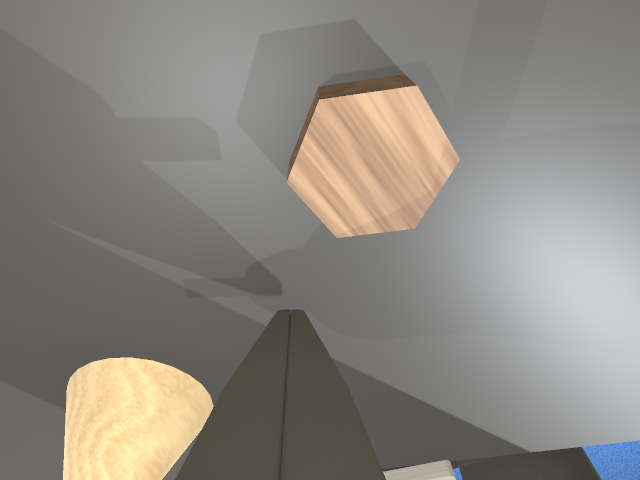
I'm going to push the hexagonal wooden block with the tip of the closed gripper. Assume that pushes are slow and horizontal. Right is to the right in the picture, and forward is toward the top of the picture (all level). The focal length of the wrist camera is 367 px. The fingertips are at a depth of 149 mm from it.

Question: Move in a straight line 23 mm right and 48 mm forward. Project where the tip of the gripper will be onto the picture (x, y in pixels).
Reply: (354, 211)

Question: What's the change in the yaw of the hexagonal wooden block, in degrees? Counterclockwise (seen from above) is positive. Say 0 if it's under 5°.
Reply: 0

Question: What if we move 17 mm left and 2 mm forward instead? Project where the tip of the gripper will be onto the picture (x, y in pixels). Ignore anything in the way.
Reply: (248, 311)

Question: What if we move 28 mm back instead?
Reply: (293, 359)

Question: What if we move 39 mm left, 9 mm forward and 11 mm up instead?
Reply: (183, 321)

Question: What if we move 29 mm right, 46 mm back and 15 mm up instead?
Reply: (358, 411)

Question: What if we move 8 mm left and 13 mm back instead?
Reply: (274, 336)
